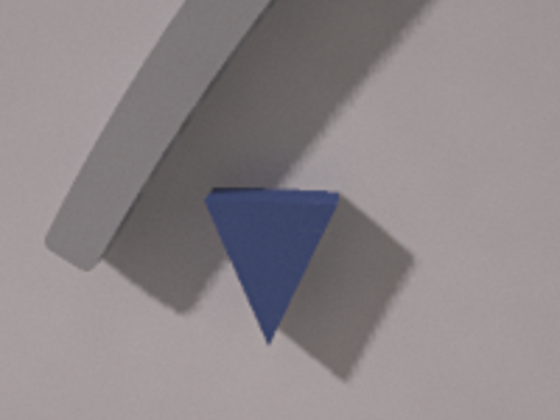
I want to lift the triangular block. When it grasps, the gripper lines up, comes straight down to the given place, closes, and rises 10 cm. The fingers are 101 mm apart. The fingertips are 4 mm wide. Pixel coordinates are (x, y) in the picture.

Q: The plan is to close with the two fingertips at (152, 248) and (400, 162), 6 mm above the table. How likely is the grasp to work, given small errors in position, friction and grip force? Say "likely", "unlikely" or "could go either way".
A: could go either way
